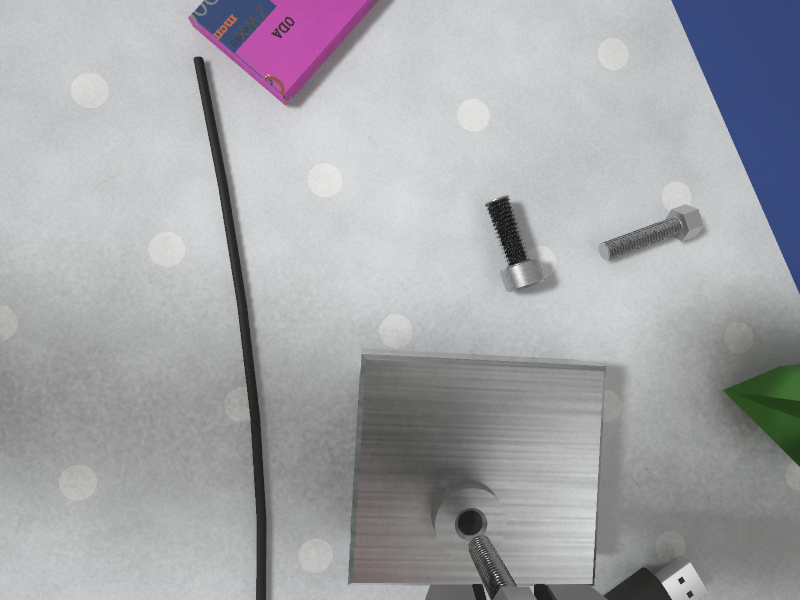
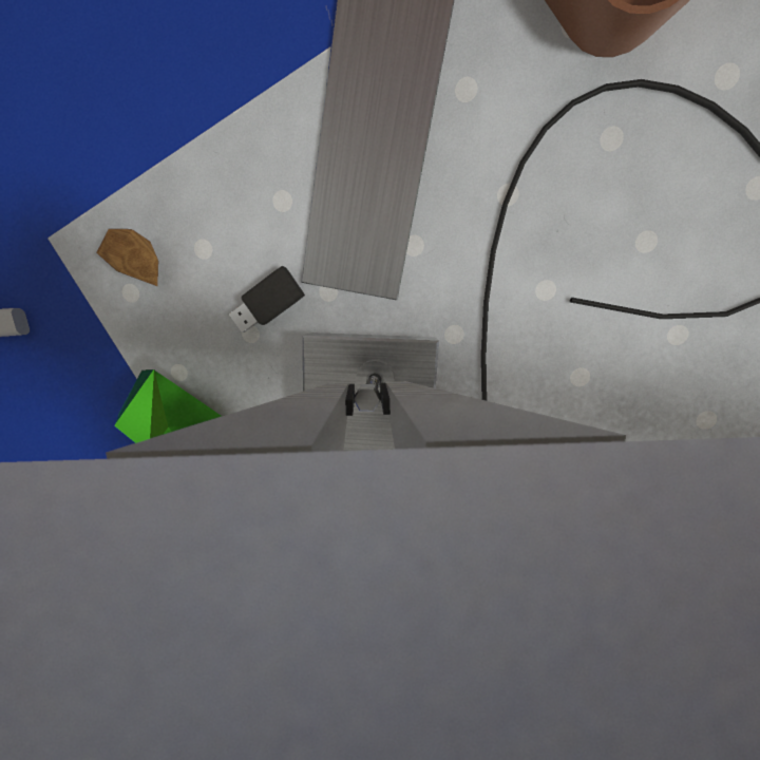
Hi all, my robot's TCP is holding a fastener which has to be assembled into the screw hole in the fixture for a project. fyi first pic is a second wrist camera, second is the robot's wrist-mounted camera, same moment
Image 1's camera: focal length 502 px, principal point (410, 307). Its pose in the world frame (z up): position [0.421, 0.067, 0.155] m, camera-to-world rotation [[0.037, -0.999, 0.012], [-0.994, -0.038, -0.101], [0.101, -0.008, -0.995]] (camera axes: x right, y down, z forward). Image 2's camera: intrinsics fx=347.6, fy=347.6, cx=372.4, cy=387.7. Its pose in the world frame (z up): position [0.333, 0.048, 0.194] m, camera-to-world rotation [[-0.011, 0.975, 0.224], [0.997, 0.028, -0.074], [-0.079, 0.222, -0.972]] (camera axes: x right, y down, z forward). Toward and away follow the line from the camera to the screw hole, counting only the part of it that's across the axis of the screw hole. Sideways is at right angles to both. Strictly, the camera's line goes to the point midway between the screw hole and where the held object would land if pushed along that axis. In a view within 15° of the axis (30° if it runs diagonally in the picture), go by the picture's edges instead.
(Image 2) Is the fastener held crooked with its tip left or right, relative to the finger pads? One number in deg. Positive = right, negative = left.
6

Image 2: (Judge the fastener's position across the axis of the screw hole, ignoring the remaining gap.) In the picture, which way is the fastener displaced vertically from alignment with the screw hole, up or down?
Up

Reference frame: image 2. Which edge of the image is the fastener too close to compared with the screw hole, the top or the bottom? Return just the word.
top

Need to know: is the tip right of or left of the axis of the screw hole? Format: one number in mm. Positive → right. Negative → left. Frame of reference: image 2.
0.1

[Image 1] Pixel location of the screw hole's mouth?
(471, 524)

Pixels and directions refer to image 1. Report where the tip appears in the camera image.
(480, 546)

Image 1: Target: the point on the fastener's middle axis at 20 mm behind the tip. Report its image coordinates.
(504, 593)

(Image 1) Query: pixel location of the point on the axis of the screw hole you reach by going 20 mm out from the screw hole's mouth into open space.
(491, 563)

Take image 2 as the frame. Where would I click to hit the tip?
(373, 382)

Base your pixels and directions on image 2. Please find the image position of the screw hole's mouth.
(374, 380)

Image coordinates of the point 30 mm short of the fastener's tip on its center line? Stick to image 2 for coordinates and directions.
(367, 398)

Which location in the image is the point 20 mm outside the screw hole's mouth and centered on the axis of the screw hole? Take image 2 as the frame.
(371, 389)

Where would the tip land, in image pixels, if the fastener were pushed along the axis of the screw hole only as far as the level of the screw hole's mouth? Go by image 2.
(374, 378)

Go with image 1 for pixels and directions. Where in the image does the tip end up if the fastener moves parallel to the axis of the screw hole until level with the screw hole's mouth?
(470, 528)
